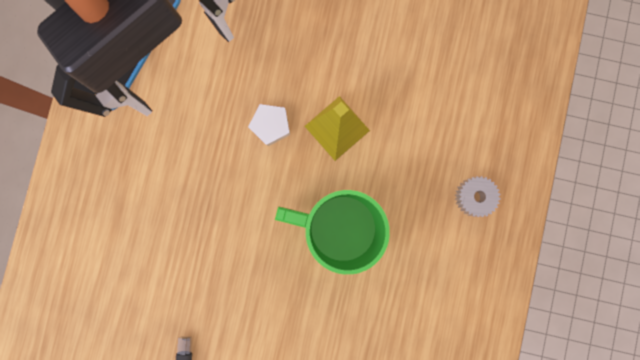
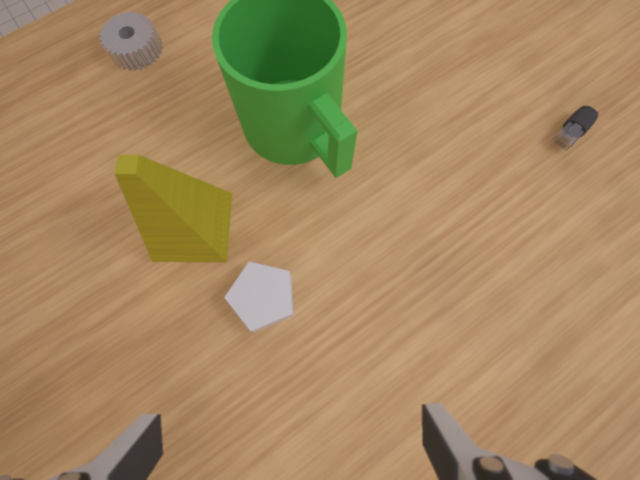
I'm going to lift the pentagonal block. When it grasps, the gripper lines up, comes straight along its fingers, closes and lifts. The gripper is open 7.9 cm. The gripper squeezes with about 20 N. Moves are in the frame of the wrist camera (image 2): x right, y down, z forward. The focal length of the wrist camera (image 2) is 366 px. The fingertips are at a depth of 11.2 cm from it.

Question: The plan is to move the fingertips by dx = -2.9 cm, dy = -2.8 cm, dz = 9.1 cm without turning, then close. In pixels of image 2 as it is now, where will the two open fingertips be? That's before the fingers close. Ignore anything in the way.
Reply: [180, 296] and [323, 291]

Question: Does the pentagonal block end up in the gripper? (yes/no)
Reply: no

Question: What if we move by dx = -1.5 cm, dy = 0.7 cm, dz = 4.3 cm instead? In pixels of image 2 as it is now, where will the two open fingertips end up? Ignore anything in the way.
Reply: [169, 395] and [356, 388]

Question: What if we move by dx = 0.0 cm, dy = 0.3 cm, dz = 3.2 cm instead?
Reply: [197, 399] and [399, 391]

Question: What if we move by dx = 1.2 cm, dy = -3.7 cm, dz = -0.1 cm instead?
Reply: [201, 312] and [464, 303]
